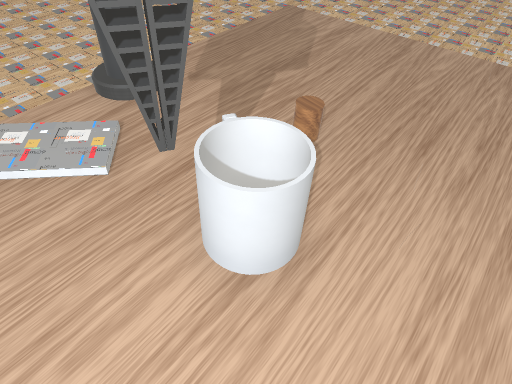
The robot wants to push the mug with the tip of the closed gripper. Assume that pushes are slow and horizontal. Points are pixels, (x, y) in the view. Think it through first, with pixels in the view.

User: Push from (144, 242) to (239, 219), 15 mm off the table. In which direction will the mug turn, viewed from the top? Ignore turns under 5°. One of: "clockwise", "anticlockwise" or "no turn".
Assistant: Center of mass: (250, 197)
The line of the push goes through the center of mass.
That leaves almost no lever to turn it.
Answer: no turn
